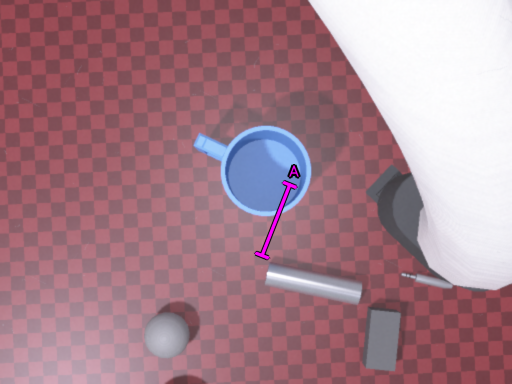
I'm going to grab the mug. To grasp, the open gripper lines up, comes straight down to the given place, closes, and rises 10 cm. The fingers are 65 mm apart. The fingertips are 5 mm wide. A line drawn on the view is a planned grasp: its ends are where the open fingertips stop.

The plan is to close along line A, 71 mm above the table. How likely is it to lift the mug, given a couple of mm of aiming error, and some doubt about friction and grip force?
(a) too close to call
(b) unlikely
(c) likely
c

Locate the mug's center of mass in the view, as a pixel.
(258, 170)
